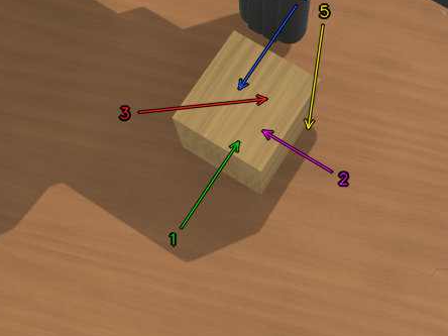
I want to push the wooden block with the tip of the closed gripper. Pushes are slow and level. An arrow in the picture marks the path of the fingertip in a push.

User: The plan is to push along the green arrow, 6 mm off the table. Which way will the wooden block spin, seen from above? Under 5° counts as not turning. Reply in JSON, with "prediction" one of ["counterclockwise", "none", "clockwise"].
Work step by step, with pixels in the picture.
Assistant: The push goes from [181, 227] to [238, 142].
In the picture, it goes mostly up.
The center of mass is at [248, 115]. Projected to the push's height, it's at [248, 125].
The push's line passes through the center of mass.
Pushing up, through the center of mass, slides it with almost no turn.
Answer: {"prediction": "none"}
